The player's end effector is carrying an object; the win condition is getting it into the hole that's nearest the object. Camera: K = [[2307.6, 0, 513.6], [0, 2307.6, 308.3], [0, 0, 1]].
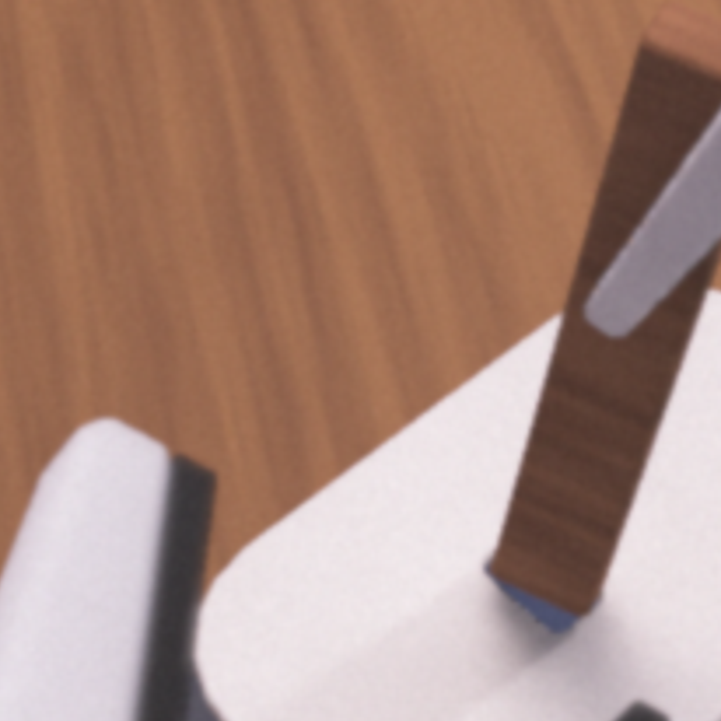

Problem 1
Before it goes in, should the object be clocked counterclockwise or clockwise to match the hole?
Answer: clockwise

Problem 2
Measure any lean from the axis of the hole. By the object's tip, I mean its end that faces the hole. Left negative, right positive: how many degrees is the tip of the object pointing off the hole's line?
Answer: -7°

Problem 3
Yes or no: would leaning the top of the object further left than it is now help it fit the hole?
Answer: yes

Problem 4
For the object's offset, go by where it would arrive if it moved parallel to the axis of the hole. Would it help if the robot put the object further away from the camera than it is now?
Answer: Yes

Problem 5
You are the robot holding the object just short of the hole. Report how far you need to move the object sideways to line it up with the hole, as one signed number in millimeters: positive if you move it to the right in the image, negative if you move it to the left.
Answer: -0.7 mm
